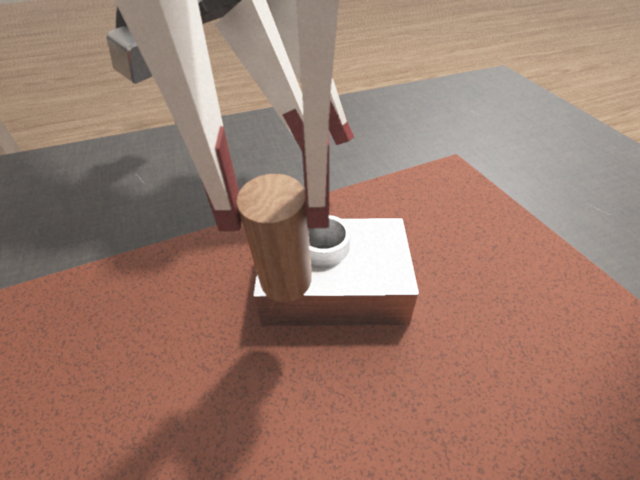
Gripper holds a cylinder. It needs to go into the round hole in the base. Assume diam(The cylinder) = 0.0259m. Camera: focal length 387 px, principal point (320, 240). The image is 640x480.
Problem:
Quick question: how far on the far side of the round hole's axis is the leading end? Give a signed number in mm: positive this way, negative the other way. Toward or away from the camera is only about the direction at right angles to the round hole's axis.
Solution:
-39

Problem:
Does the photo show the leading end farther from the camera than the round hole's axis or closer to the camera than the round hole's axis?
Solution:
closer

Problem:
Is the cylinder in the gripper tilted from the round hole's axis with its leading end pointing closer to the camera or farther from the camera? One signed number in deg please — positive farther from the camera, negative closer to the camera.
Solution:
6
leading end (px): (286, 279)
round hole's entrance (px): (324, 232)
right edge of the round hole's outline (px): (346, 231)
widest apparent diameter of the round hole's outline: 45 px
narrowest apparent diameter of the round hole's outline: 32 px
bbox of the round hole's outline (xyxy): [301, 217, 346, 249]
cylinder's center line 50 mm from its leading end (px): (273, 209)
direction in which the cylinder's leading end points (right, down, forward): [0.03, 0.62, 0.78]
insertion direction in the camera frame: [0.02, 0.70, 0.72]
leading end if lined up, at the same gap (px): (323, 222)
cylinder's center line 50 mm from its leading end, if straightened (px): (275, 201)
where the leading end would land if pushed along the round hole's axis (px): (287, 289)
